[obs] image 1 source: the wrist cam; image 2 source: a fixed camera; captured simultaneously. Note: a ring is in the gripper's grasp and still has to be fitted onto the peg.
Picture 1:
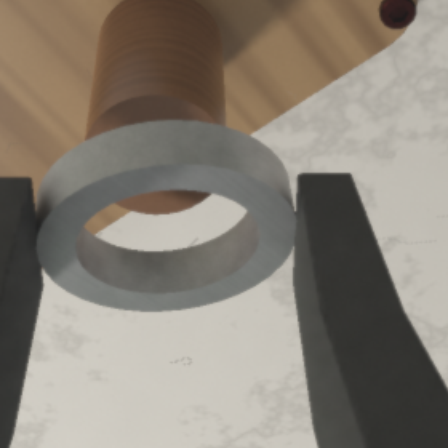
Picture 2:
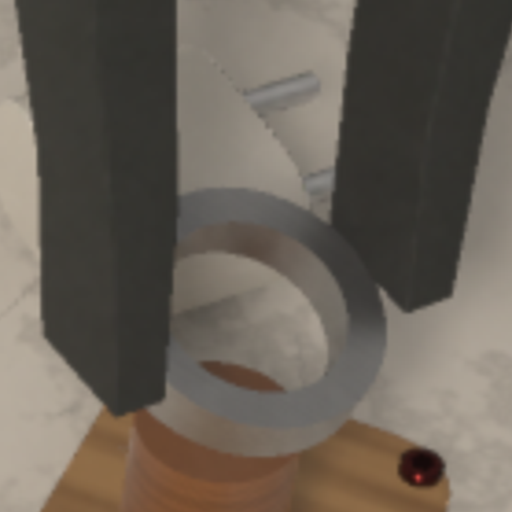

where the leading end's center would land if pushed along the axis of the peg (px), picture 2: (222, 409)
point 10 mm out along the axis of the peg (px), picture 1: (154, 197)
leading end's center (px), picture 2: (234, 336)
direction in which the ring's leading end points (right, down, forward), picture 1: [-0.10, -0.81, 0.58]
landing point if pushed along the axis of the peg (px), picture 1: (165, 148)
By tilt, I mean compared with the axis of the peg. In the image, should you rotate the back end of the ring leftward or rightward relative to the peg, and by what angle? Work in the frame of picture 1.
Leftward, 6°
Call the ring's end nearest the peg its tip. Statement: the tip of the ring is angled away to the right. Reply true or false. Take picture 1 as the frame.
false
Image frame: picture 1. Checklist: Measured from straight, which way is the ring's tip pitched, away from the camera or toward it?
The tip is pitched 17° toward the camera.
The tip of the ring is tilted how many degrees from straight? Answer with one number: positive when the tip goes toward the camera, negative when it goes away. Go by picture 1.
+17°
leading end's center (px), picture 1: (164, 201)
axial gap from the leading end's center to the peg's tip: 13.1 mm
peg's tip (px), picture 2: (218, 421)
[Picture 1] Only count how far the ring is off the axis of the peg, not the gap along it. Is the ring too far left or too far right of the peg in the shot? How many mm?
Right, 1.4 mm
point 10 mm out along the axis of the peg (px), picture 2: (227, 365)
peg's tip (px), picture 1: (155, 157)
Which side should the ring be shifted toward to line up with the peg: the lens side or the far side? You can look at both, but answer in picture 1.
the far side
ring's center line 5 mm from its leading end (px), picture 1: (167, 231)
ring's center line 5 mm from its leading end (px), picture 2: (247, 315)
